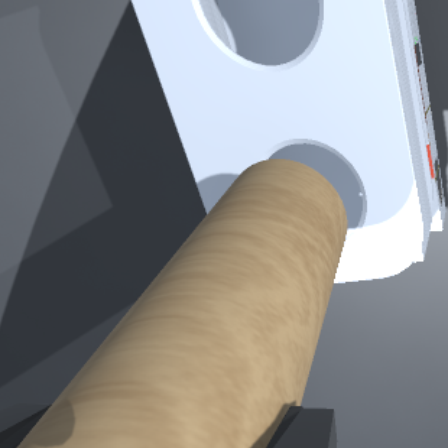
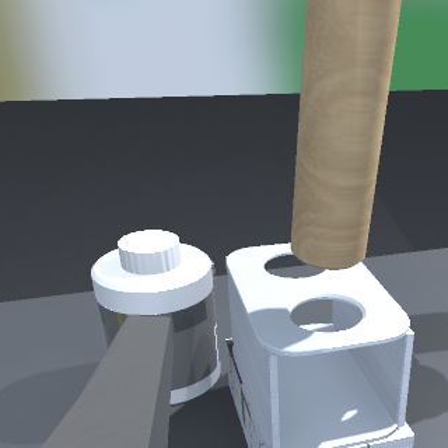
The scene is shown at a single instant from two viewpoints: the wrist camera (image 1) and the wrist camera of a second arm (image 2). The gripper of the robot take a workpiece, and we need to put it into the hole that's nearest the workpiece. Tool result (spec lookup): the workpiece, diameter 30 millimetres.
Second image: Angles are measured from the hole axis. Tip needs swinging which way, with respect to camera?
Toward the camera.

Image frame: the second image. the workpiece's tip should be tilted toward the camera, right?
yes

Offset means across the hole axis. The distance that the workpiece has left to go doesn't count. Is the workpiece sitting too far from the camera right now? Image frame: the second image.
Yes

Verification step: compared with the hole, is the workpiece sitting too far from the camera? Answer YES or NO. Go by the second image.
YES

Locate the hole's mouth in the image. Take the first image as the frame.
[310, 199]

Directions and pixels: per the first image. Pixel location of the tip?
[290, 216]

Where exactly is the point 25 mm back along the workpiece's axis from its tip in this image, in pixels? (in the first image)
[272, 251]

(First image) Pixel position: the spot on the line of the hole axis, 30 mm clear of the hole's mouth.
[285, 226]

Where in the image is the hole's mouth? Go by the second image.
[326, 311]

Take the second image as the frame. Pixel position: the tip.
[327, 254]

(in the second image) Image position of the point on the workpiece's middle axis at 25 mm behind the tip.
[333, 194]

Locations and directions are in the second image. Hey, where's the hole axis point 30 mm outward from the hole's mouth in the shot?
[327, 245]

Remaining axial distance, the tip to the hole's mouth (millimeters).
25.4 mm

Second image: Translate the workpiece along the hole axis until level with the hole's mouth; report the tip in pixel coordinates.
[326, 309]

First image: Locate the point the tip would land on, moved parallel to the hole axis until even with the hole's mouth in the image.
[311, 193]

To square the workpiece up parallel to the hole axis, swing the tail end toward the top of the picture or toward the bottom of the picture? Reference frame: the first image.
Up

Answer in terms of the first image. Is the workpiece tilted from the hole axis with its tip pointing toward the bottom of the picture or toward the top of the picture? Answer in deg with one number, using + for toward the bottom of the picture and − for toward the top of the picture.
-4.0

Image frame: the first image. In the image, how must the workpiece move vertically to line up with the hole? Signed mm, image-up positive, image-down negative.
-1.6 mm

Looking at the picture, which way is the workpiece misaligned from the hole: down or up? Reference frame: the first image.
Up
